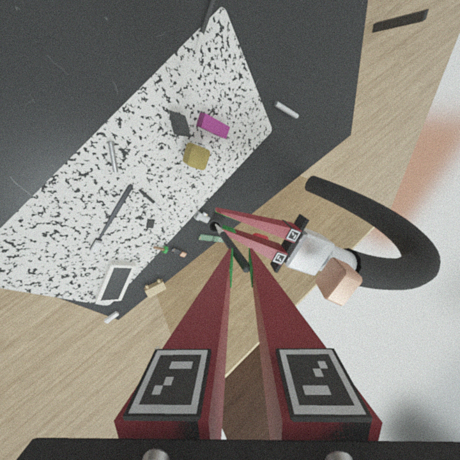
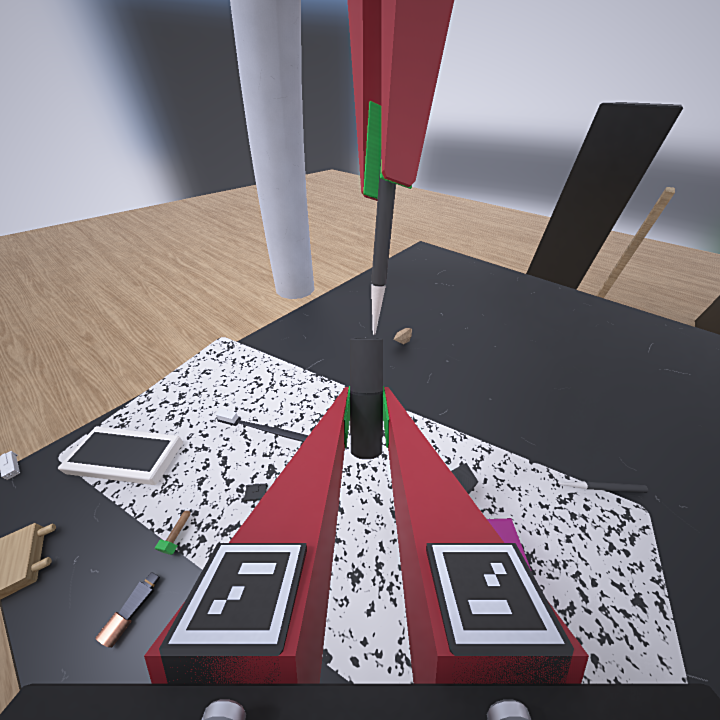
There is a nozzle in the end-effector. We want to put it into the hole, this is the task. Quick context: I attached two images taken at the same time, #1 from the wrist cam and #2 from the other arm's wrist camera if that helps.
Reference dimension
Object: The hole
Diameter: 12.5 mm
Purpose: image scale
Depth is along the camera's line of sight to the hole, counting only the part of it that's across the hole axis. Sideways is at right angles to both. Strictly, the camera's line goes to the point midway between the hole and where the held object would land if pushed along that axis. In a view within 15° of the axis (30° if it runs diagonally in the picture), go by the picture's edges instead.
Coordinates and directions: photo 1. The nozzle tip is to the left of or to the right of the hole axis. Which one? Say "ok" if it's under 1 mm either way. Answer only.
ok

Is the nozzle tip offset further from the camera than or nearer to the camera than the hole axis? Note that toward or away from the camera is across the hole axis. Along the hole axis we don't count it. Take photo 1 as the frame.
nearer

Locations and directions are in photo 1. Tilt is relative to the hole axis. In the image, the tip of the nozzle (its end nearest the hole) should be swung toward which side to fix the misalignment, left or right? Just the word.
right

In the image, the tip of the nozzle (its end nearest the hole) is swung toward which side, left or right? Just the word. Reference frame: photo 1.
left

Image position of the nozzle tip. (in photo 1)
[215, 224]

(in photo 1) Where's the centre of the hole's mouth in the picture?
[214, 226]

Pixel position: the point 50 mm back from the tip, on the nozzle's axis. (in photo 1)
[230, 245]

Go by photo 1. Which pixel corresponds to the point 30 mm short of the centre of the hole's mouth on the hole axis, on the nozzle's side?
[211, 236]

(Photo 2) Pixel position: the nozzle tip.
[374, 333]

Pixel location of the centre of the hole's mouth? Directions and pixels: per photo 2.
[366, 338]

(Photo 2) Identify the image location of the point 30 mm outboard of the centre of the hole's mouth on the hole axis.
[366, 280]

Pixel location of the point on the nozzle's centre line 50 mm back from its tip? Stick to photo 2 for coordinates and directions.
[383, 231]

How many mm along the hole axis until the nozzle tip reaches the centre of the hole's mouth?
2.5 mm

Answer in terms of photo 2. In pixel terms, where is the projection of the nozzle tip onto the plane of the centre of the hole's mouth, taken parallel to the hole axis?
[374, 338]

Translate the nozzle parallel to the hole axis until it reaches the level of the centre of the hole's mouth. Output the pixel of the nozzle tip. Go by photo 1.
[215, 223]
